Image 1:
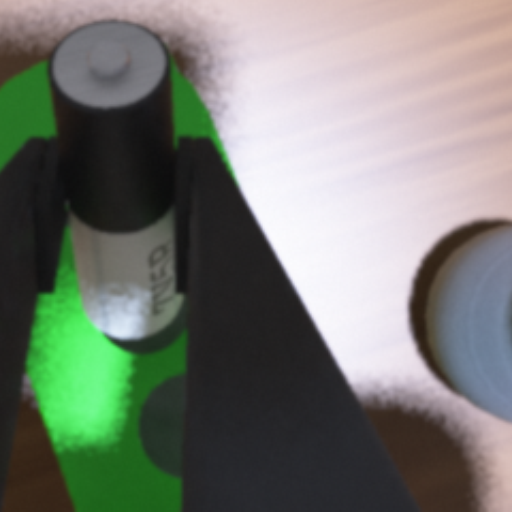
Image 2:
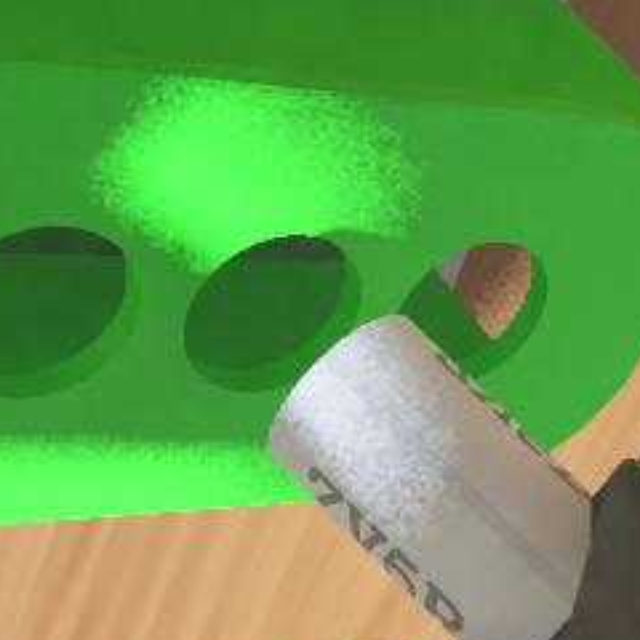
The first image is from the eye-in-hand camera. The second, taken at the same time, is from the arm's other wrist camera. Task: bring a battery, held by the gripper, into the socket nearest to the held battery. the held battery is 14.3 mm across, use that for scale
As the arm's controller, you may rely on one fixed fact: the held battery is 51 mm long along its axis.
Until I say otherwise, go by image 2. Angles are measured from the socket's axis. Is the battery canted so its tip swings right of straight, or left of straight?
Left
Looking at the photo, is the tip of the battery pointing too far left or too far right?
It's pointing too far left.
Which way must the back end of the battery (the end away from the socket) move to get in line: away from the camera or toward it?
Toward it
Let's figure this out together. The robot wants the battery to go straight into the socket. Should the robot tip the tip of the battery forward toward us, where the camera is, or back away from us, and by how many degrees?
Back away from us, 22 degrees.
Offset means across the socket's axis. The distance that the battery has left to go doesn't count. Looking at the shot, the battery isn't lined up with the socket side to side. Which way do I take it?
Left
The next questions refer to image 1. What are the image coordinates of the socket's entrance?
(142,303)
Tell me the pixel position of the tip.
(131,294)
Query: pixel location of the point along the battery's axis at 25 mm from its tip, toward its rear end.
(121,190)
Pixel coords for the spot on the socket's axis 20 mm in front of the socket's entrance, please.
(135,283)
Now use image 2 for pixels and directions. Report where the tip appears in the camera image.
(337,385)
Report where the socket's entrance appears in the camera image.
(274,315)
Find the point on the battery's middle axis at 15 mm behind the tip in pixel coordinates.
(479,524)
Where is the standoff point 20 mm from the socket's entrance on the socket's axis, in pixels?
(392,484)
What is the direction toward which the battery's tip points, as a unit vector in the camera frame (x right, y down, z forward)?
[-0.71, -0.69, 0.16]
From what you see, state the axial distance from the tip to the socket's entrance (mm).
9.9
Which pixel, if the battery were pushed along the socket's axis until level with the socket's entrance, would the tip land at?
(281,305)
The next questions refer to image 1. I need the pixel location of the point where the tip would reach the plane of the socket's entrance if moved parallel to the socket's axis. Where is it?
(135,303)
